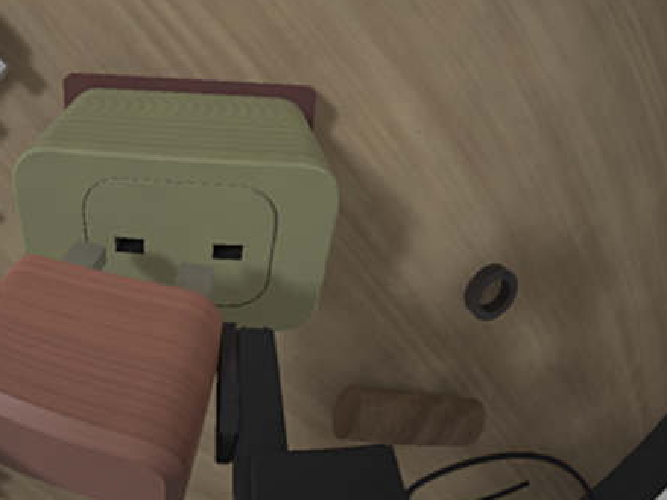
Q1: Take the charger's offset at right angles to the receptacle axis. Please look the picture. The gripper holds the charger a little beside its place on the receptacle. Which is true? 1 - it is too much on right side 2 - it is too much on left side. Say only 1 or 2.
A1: 2

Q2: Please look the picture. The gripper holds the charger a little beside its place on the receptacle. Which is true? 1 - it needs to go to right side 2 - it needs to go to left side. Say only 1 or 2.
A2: 1

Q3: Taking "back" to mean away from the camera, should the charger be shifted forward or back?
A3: back

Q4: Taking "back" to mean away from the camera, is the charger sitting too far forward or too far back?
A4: too far forward

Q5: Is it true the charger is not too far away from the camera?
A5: Yes

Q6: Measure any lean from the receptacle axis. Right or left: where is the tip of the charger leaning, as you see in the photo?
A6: right
